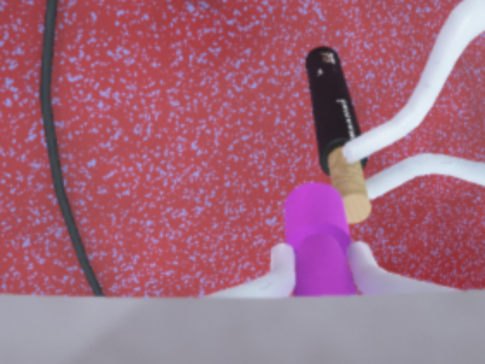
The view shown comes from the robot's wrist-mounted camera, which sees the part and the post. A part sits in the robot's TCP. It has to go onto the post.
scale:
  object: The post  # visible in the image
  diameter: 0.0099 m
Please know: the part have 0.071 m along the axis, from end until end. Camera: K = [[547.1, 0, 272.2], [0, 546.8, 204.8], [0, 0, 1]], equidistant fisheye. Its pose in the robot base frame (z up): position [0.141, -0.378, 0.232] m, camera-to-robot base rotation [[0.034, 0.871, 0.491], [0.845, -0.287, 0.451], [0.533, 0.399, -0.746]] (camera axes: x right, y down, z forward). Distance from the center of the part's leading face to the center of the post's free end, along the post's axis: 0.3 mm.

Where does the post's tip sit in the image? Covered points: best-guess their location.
(353, 209)
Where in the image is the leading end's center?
(313, 207)
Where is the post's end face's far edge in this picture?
(355, 223)
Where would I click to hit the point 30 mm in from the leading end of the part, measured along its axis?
(322, 281)
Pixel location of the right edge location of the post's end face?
(371, 206)
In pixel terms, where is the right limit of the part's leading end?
(343, 202)
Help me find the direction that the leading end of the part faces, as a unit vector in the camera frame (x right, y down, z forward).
[-0.01, -0.57, 0.82]
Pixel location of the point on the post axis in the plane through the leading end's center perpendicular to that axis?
(353, 210)
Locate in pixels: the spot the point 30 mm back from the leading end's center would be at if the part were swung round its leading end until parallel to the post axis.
(320, 282)
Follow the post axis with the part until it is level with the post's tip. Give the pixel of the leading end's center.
(313, 206)
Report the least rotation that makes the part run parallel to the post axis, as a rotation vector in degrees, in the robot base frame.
[1, 1, 0]
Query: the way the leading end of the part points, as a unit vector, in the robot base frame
[-0.10, 0.52, -0.85]
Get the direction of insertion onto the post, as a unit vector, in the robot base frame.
[-0.11, 0.54, -0.84]
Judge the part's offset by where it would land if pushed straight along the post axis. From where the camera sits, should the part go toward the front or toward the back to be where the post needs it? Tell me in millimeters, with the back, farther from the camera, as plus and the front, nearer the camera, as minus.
+3.0 mm
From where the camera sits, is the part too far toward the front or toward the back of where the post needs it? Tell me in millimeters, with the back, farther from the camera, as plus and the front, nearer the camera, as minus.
-3.0 mm
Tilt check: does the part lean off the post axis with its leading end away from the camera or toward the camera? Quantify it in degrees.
Away, 0.7°
